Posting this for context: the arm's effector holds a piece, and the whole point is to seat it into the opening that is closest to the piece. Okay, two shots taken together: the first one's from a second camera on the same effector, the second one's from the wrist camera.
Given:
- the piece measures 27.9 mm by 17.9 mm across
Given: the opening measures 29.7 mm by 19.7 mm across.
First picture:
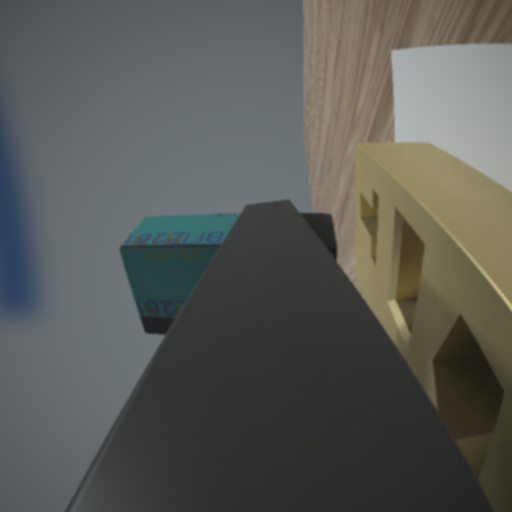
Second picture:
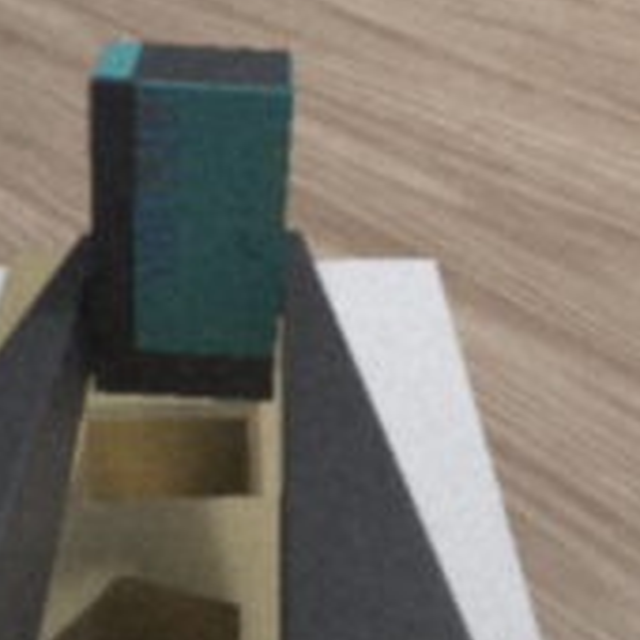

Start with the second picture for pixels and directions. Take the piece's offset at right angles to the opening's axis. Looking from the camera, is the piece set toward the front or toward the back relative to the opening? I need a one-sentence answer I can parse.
It is set toward the front.

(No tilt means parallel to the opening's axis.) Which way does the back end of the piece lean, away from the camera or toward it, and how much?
Away from the camera, 4 degrees.

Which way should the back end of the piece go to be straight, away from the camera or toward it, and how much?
Toward the camera, 4 degrees.

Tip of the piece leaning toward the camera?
Yes

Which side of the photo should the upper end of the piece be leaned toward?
The left.

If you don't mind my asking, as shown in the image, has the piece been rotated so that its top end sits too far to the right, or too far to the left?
Its top end sits 4° too far to the right.

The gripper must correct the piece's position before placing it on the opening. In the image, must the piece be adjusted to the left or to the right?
To the left

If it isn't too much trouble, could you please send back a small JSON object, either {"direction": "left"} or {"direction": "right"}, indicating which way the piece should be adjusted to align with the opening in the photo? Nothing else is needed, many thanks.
{"direction": "left"}

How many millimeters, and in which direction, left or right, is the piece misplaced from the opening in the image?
5 mm, right
